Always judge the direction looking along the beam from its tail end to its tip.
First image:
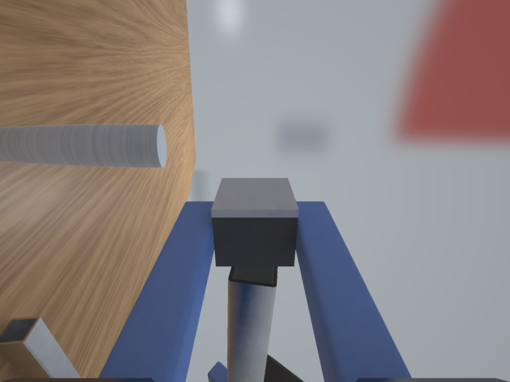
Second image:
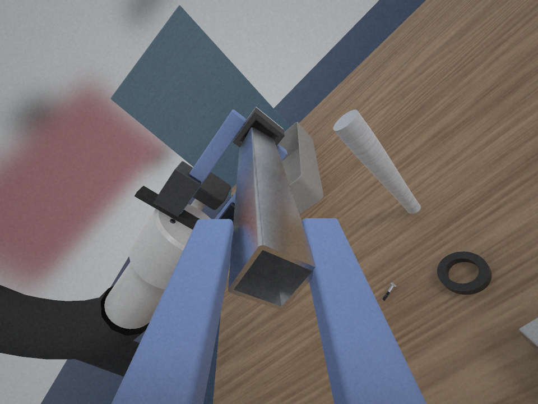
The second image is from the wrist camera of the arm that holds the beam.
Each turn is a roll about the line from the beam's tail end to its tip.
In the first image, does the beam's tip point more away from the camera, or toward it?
toward
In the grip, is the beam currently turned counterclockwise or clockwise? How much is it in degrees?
31.5° clockwise
